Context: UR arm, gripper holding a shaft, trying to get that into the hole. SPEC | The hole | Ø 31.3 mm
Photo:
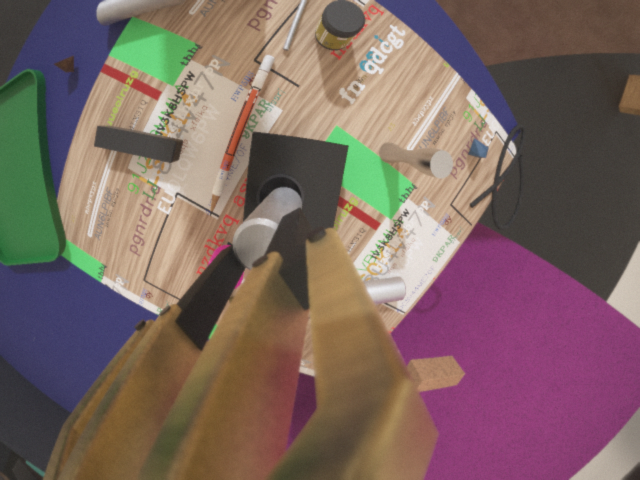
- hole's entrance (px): (280, 197)
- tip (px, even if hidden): (284, 204)
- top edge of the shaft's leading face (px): (283, 189)
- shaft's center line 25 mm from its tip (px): (279, 213)
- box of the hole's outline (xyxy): [259, 176, 301, 217]
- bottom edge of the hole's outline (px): (281, 217)
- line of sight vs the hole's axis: 13°
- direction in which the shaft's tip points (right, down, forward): [0.00, -0.35, 0.94]
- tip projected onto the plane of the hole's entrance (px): (284, 202)
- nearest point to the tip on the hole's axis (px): (280, 199)
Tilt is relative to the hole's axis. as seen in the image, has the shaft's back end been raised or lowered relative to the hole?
it's been raised.
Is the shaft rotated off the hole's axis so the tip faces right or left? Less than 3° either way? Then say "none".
right
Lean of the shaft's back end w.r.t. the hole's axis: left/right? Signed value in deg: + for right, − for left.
-9
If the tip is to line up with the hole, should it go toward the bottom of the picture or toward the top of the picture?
up
